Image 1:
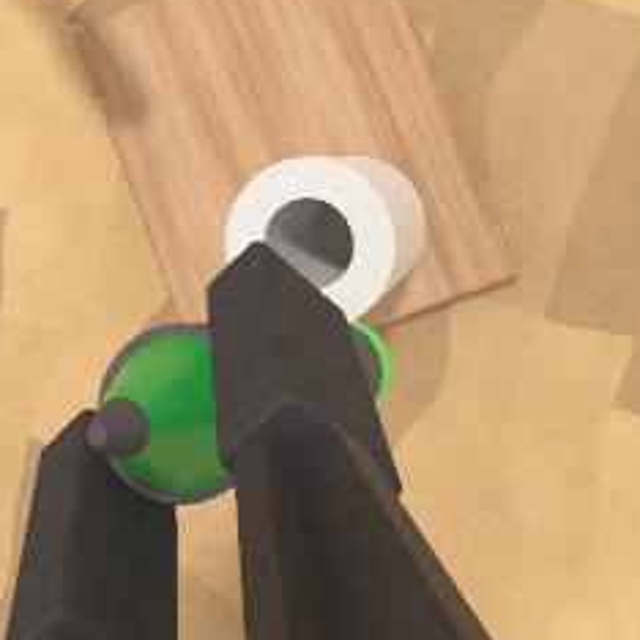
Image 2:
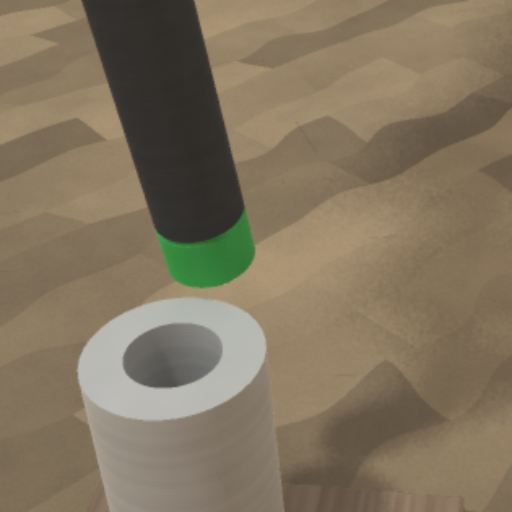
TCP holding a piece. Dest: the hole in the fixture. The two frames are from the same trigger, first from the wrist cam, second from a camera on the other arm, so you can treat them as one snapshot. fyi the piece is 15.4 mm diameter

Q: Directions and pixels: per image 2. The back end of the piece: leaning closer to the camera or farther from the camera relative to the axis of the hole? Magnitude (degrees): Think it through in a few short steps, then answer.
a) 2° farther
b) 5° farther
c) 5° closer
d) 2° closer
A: If it were straight, the piece would be seen about 55° from end-on
It's seen about 50° from end-on
Its back end leans 55 - 50 = 5° closer to the camera, so its leading end points farther from the camera
So: c
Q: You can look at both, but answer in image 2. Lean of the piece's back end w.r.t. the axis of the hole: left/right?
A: left
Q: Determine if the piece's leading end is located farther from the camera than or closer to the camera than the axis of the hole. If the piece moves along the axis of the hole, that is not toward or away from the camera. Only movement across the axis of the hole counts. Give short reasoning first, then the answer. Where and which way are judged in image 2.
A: Image 2: leading end at (212, 261), hole at (173, 354)
Image 1: leading end at (344, 367), hole at (308, 244)
Let g be the gap along the axis, d the offset away from image 2's camera, and s the offset to the right in image 2
s ≈ 8.7 mm
In image 2 it looks 14.6 mm out along the axis: 0.77 g + 0.63 d - 0.02 s = 14.6
In image 1 it looks 21.2 mm across the axis (down is positive): 0.93 d + 0.36 s = 21.2
Solving: g = 3.3 mm, d = 19.4 mm
So: farther
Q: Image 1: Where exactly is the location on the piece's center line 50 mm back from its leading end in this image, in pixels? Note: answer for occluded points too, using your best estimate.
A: (281, 384)
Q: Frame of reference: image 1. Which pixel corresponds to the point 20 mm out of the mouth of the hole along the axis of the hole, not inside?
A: (281, 254)
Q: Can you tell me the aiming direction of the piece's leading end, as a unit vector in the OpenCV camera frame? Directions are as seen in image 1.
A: [0.27, 0.17, 0.95]
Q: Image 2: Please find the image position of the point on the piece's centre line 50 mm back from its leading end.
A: (141, 9)
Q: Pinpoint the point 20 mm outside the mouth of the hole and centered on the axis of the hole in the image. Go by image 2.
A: (155, 252)
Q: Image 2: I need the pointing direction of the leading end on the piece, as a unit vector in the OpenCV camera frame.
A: [0.10, 0.77, 0.63]
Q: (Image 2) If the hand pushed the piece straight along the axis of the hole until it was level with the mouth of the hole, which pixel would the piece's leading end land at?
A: (214, 276)
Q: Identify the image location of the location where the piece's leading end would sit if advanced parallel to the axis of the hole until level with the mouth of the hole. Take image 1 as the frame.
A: (348, 364)
